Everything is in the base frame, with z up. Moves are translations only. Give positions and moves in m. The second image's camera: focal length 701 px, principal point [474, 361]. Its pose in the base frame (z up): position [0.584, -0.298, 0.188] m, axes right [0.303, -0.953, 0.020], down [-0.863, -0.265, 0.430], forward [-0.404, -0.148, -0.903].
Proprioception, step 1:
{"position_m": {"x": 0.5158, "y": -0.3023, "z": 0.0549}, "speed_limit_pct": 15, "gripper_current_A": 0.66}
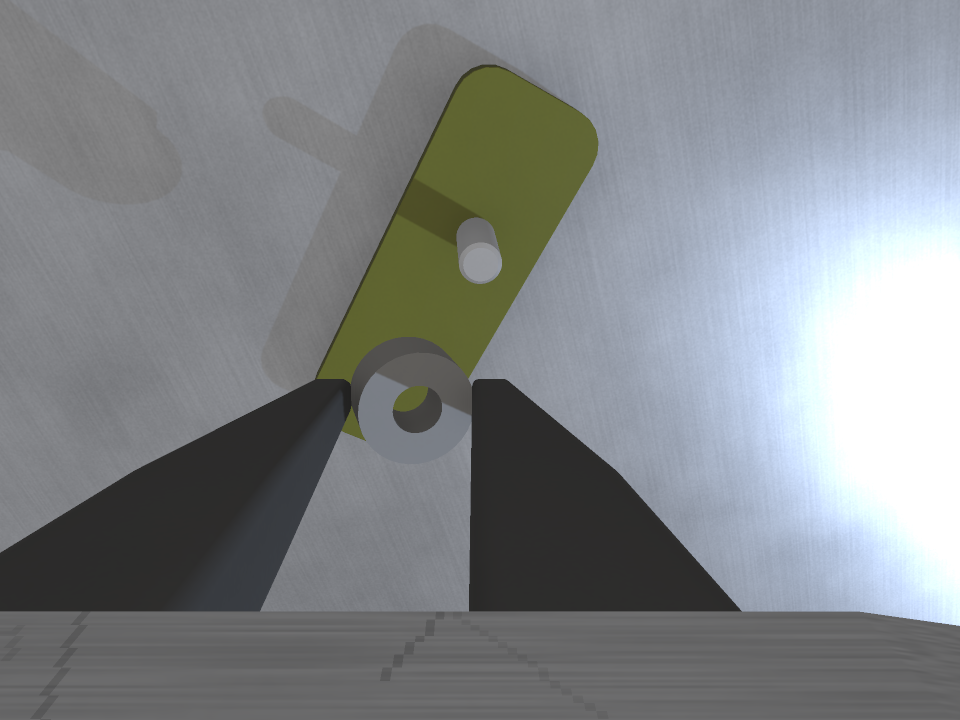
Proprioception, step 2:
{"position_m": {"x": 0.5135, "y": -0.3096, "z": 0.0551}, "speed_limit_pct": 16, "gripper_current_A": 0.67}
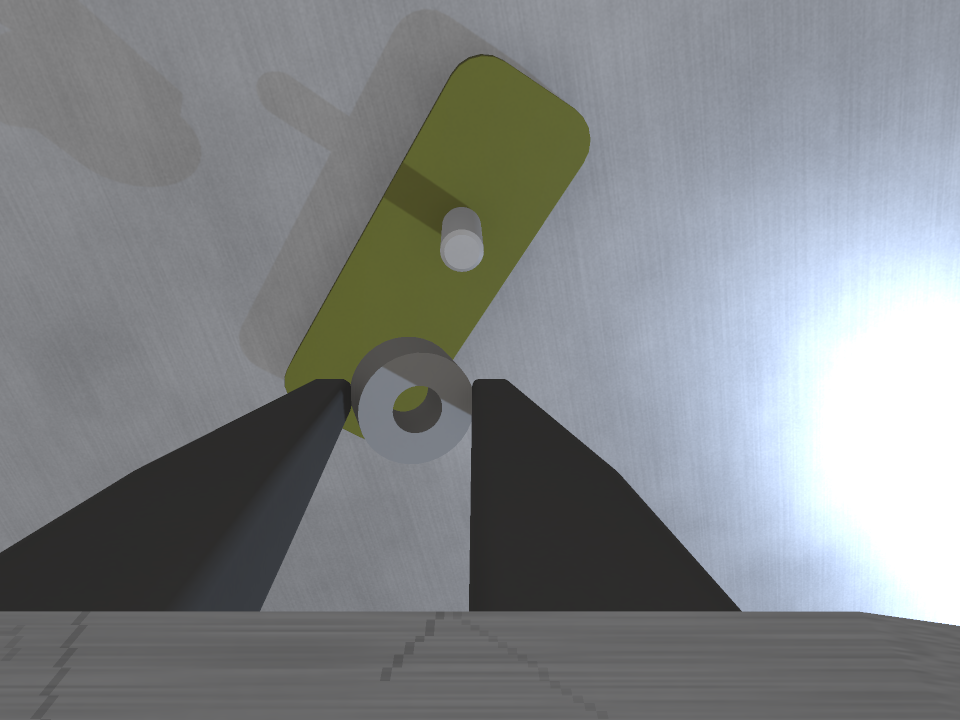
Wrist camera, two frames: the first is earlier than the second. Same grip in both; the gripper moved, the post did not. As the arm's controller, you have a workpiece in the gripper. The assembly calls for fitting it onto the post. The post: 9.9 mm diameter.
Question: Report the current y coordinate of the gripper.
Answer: -0.3096 m
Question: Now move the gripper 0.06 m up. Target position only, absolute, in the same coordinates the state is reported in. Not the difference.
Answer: {"x": 0.5135, "y": -0.3096, "z": 0.1151}
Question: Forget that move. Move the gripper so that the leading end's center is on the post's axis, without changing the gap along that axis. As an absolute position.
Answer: {"x": 0.5425, "y": -0.3138, "z": 0.0551}
